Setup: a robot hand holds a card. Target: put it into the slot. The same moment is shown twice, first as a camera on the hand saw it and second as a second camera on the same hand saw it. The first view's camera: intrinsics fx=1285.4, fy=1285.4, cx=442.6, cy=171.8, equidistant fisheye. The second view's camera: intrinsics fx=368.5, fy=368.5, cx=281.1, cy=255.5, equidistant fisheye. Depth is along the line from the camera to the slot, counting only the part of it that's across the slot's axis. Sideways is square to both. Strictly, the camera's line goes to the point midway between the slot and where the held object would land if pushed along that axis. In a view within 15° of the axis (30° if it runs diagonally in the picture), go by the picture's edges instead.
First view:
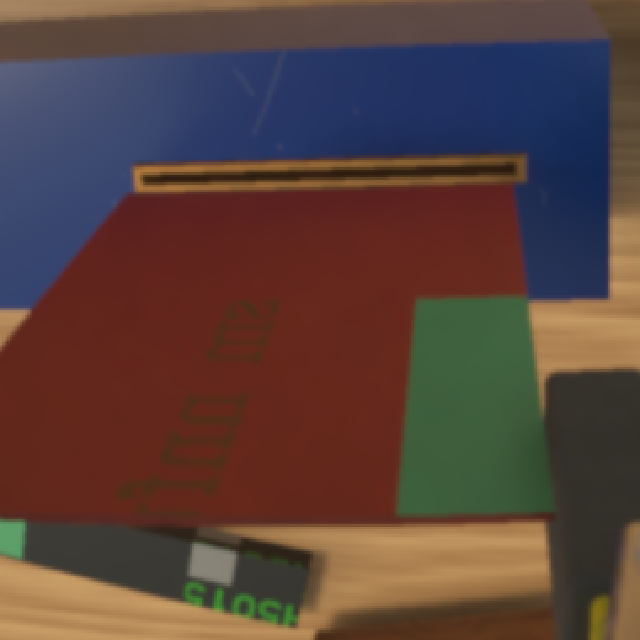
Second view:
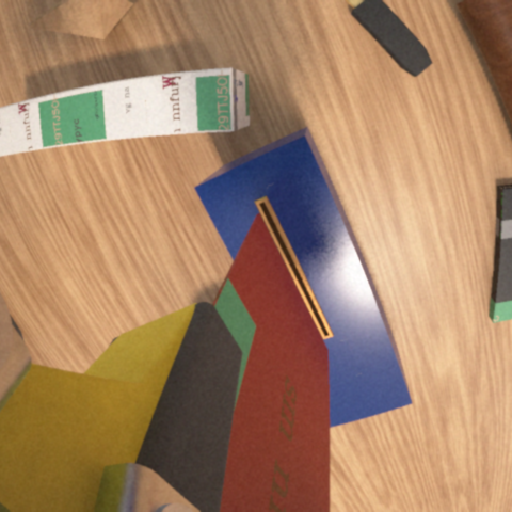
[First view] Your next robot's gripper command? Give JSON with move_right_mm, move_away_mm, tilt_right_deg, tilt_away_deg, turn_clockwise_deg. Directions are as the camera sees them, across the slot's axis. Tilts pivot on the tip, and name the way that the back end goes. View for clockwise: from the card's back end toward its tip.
{"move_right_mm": 0.4, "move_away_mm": 0.0, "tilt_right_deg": 0, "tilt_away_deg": 0, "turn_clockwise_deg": 0}
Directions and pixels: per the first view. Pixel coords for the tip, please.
(316, 191)
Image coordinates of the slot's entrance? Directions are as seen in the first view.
(325, 174)
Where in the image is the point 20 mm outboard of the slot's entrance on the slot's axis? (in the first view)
(309, 218)
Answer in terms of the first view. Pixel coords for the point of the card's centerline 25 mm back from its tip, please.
(293, 252)
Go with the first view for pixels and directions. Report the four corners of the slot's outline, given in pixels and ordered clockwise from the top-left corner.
(143, 173), (513, 162), (514, 175), (144, 185)
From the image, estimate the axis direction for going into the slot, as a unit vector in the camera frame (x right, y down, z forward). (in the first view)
[0.02, -0.28, 0.96]
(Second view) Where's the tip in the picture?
(296, 288)
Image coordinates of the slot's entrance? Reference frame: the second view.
(297, 275)
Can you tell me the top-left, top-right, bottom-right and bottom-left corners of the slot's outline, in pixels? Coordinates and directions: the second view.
(259, 205), (264, 202), (329, 334), (324, 335)
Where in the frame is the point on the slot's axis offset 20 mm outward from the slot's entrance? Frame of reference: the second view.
(293, 306)
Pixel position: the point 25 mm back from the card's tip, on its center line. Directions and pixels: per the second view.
(290, 334)
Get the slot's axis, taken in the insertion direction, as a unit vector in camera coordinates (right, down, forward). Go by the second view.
[0.09, -0.41, 0.91]
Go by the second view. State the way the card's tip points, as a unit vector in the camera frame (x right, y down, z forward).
[0.09, -0.40, 0.91]
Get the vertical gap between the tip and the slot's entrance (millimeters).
8.5 mm
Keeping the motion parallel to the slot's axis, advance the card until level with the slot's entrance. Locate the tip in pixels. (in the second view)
(297, 276)
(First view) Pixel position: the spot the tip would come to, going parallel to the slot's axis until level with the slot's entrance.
(323, 173)
